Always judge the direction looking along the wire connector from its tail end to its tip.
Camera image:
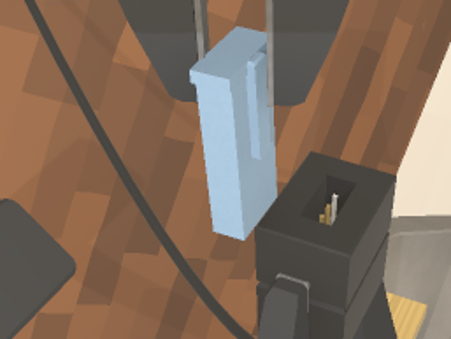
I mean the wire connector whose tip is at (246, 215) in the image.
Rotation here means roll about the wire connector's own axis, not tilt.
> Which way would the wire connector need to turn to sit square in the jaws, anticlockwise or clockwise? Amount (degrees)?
anticlockwise, 23 degrees
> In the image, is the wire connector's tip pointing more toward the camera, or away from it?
away
